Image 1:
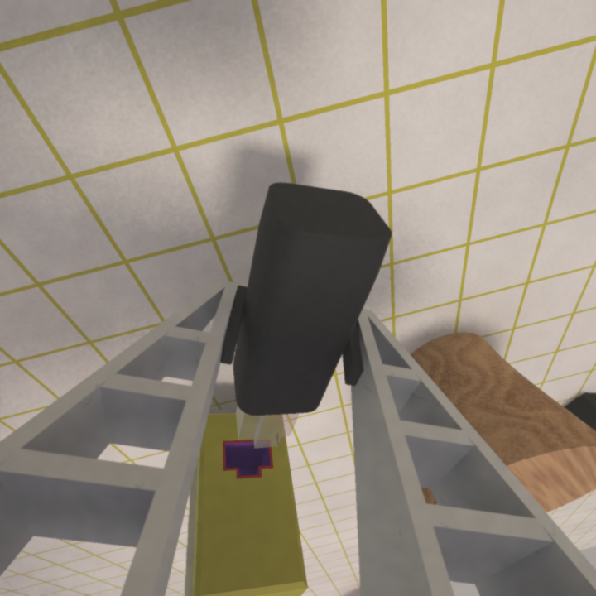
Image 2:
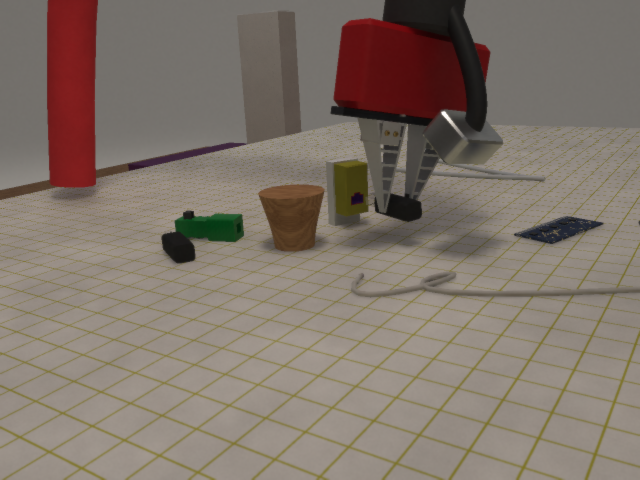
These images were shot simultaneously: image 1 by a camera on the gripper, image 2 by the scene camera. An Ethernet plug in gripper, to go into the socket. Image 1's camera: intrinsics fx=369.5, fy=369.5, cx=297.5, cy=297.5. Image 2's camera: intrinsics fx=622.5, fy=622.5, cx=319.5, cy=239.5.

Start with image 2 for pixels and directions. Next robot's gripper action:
Twist the Ethernet plug 2.5° clockwise, as seen from its back end. Shift the Ethernet plug 3.2 mm down in the image and 1.5 mm farther from the camera. Then guide it straight in.
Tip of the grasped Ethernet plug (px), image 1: [262, 424]
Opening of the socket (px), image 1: [247, 454]
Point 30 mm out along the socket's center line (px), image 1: [267, 385]
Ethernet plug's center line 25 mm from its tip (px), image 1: [285, 350]
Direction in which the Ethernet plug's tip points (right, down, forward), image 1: [-0.23, 0.76, 0.61]
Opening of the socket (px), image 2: [357, 199]
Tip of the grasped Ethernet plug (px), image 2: [371, 199]
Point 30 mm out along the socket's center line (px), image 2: [378, 205]
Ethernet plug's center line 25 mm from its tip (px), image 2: [390, 204]
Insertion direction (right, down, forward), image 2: [-0.53, -0.22, 0.82]
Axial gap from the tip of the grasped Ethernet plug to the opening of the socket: 20.3 mm
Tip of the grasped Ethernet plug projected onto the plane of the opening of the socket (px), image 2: [356, 195]
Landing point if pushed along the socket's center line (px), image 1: [249, 467]
